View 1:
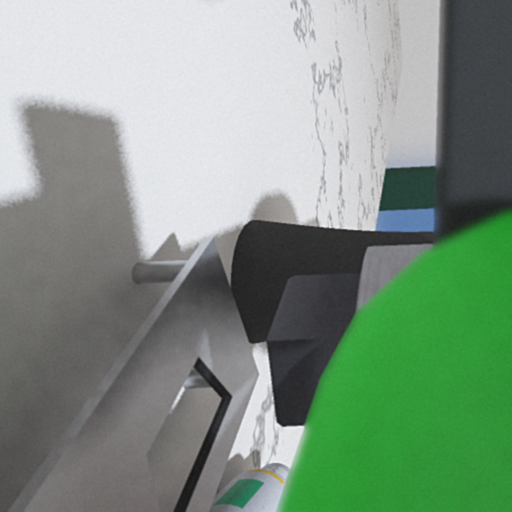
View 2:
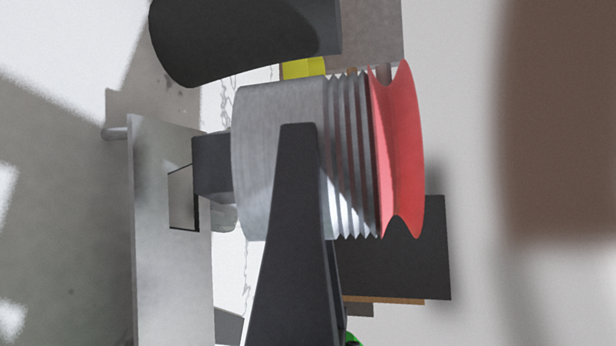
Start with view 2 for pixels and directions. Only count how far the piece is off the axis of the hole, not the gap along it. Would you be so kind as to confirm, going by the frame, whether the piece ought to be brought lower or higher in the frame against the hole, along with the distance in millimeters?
Lower, 12.7 mm
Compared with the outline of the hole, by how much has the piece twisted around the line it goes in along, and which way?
Clockwise, 2°.
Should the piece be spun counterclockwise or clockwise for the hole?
Counterclockwise
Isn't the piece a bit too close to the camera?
Yes
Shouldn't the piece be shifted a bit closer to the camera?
No
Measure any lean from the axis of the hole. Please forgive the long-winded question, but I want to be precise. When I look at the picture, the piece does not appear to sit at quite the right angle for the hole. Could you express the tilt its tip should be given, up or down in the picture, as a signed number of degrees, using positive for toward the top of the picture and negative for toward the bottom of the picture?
+2°
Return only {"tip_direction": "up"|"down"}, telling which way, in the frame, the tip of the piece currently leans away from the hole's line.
{"tip_direction": "down"}
